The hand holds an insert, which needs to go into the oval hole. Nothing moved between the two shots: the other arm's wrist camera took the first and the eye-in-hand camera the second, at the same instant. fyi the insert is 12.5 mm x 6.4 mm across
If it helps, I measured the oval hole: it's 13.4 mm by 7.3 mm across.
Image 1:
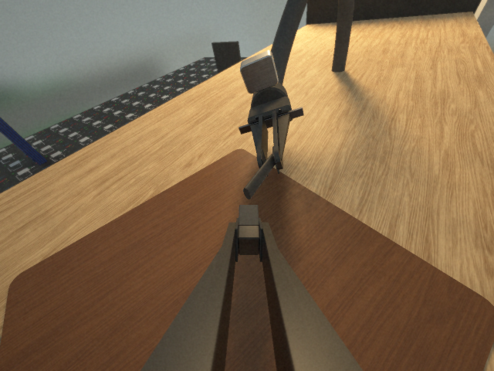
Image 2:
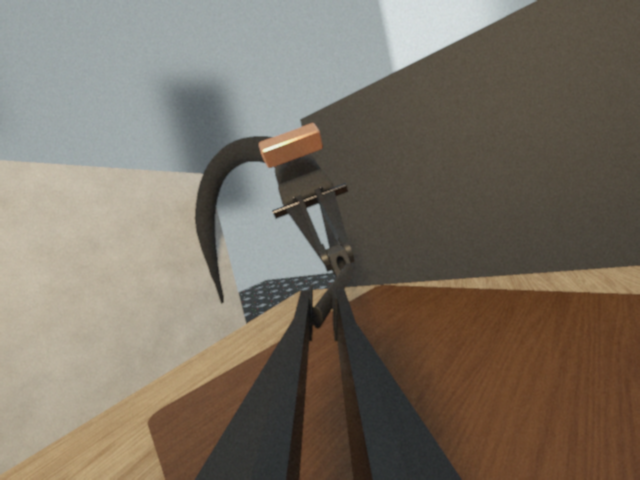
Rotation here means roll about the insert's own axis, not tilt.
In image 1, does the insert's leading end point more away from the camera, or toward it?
Toward

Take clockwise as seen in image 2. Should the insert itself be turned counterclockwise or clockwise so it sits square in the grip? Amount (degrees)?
Clockwise, 1°

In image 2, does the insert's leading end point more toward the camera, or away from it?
Away
